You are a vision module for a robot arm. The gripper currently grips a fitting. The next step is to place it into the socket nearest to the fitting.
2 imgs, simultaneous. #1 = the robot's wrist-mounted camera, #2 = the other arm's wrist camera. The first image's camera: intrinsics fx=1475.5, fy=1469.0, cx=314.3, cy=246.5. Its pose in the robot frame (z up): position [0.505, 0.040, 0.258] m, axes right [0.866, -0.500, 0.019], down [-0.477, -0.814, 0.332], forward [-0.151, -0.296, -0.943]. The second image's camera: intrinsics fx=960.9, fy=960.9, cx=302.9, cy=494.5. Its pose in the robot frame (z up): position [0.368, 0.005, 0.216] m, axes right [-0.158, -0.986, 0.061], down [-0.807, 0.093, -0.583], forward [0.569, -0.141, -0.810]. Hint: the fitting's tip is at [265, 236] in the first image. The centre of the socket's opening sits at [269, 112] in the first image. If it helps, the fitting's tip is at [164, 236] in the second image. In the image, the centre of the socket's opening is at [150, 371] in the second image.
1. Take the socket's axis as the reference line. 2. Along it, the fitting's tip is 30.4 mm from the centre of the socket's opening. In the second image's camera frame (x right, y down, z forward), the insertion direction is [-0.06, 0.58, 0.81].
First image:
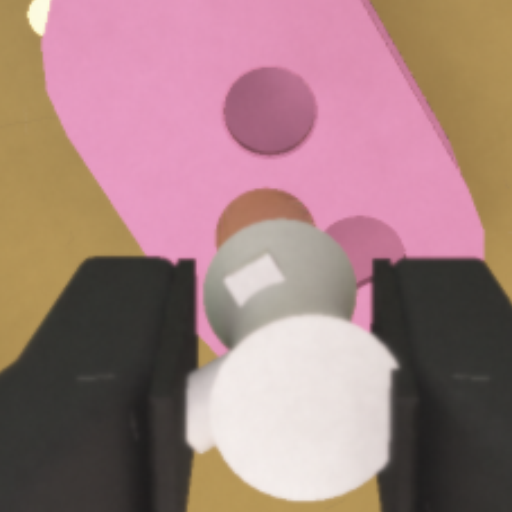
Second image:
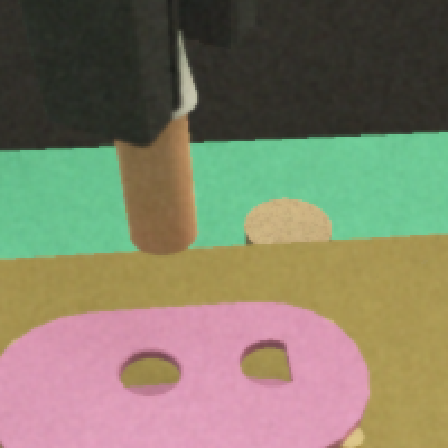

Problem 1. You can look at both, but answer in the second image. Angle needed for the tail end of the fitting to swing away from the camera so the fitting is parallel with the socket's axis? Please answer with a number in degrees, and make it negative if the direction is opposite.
-6

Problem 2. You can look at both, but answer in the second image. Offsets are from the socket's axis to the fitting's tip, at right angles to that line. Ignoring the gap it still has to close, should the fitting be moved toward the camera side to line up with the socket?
No

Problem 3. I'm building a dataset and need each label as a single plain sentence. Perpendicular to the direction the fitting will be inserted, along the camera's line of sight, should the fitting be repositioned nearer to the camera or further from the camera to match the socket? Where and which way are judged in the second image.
It should be repositioned further from the camera.

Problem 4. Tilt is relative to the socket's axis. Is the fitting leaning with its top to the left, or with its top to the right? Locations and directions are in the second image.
Top to the left

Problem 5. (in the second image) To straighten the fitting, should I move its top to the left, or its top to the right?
Top to the right
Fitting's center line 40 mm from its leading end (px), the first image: [299, 371]
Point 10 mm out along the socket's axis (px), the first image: [268, 135]
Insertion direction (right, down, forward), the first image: [-0.02, -0.33, 0.94]
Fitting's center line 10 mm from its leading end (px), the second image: [156, 173]
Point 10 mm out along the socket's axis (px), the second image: [145, 329]
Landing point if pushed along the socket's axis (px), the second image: [174, 380]
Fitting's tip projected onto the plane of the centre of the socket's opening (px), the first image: [269, 151]
